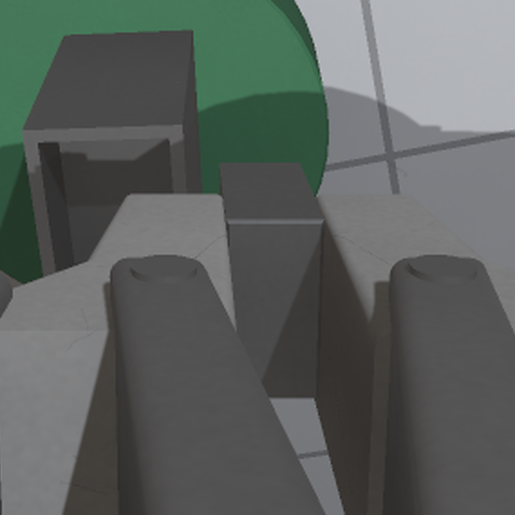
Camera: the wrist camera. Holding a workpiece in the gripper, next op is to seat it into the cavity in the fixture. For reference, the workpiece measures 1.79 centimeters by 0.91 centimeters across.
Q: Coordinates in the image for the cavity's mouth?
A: (112, 229)
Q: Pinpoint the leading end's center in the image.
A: (258, 237)
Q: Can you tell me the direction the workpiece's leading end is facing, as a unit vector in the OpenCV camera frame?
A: [0.00, -0.23, 0.97]
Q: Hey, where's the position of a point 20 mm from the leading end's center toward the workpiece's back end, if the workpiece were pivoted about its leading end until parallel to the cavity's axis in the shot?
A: (262, 346)
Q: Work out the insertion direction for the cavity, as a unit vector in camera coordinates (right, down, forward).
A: [0.04, -0.45, 0.89]
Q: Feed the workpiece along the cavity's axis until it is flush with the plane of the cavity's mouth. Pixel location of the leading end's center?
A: (256, 210)
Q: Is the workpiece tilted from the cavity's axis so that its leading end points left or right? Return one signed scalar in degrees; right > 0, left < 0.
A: -1.1
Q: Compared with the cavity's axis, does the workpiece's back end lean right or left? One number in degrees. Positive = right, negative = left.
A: 1.1
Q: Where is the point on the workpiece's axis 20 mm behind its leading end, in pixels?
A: (271, 303)
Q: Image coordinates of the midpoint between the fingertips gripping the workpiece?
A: (267, 292)
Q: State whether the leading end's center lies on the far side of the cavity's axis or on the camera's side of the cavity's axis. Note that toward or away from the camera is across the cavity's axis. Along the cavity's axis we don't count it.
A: Camera's side
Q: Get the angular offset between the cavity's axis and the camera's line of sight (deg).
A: 32.0°
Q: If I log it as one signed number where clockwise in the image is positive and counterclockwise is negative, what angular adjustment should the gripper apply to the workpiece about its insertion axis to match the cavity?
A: -3.0°
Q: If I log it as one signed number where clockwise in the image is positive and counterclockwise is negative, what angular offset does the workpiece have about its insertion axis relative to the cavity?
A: 3.0°
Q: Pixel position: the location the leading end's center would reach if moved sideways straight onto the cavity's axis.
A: (106, 257)
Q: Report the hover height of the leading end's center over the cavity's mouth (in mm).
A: 6.3 mm
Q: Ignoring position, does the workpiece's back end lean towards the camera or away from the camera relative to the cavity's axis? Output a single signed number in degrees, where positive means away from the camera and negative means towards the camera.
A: -13.6
